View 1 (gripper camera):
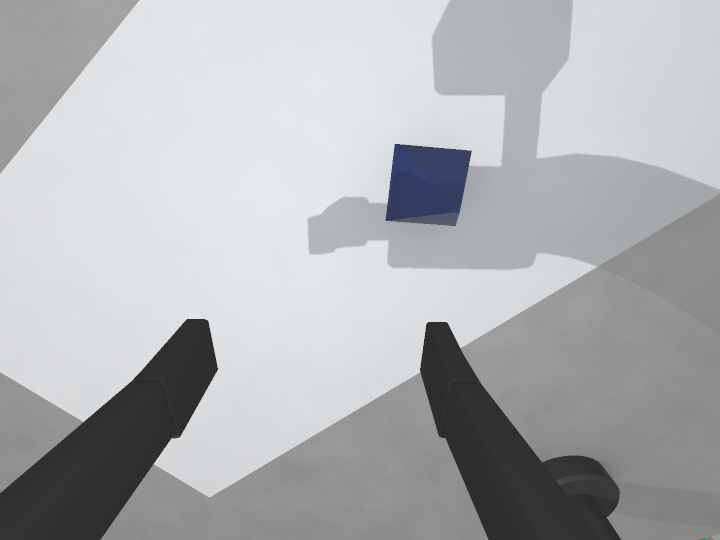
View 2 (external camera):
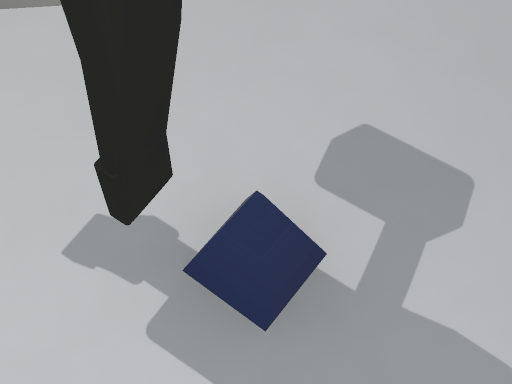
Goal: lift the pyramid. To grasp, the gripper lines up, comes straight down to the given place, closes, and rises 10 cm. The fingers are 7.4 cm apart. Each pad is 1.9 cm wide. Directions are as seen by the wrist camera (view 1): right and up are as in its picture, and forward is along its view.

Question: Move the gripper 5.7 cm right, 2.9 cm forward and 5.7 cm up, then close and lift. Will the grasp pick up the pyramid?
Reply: Yes.

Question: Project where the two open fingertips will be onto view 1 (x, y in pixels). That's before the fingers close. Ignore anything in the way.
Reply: (372, 200) and (535, 204)

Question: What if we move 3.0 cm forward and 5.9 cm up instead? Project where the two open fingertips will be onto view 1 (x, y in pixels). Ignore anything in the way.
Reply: (245, 197) and (409, 201)

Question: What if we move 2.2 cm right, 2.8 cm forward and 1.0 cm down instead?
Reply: (293, 351) and (458, 353)
